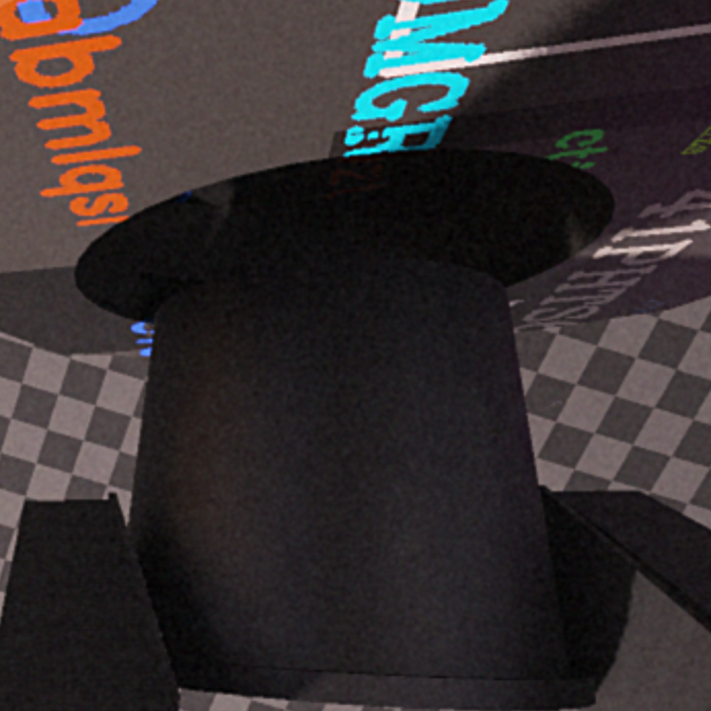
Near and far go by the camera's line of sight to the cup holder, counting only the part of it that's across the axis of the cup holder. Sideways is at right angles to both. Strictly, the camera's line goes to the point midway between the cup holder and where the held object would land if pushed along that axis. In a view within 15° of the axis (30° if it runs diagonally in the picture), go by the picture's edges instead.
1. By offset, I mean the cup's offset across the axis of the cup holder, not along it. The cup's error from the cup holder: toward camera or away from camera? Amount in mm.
Away from camera, 12 mm.

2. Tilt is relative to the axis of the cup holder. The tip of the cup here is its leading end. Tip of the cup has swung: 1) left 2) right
2

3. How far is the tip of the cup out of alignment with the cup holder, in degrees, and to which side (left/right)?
3 degrees, right

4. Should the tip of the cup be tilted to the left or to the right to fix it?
The tip should be tilted to the left.
